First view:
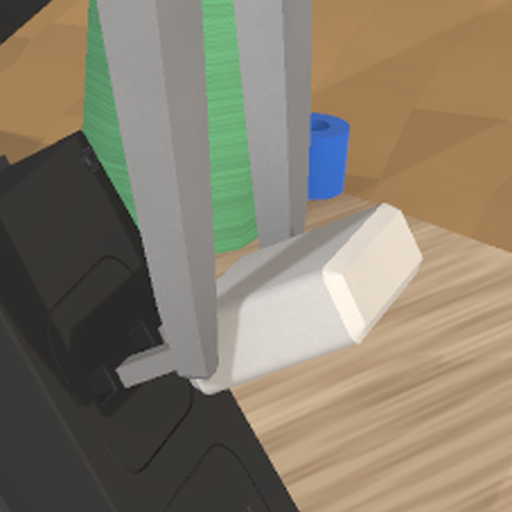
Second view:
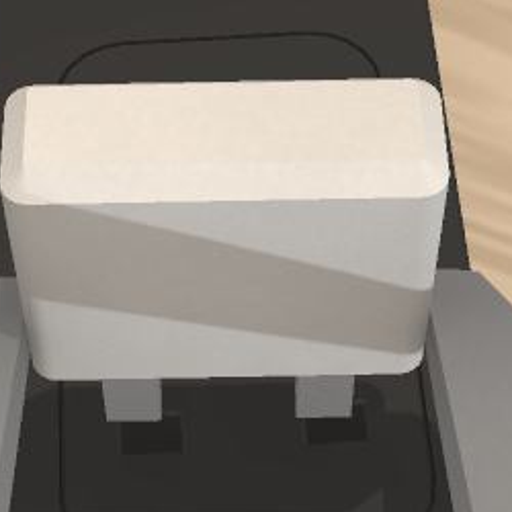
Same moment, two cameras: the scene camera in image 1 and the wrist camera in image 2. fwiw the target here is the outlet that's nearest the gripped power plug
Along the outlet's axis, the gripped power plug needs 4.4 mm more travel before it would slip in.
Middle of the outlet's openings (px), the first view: [122, 361]
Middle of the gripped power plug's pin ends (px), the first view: [146, 352]
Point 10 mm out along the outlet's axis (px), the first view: [166, 342]
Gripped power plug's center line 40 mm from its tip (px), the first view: [334, 284]
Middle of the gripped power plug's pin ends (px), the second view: [228, 406]
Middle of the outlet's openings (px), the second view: [243, 427]
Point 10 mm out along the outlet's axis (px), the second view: [242, 386]
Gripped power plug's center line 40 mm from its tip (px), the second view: [224, 190]
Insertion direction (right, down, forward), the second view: [0.01, 0.51, 0.86]
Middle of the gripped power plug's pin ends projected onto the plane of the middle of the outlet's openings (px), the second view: [229, 424]
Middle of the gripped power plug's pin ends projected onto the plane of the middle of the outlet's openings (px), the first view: [127, 360]
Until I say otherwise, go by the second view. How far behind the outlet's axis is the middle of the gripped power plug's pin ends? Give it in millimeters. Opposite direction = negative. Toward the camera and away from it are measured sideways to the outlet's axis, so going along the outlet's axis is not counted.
0.5
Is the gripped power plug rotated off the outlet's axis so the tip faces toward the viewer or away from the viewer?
Toward
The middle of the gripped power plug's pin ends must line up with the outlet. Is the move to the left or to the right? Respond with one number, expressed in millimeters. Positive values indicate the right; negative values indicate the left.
1.7
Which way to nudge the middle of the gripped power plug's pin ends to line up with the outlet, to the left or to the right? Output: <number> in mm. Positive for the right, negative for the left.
1.7
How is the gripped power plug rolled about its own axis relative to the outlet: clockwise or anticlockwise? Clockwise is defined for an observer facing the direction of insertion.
Clockwise
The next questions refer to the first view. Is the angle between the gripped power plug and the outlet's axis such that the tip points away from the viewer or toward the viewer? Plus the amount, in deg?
0 degrees
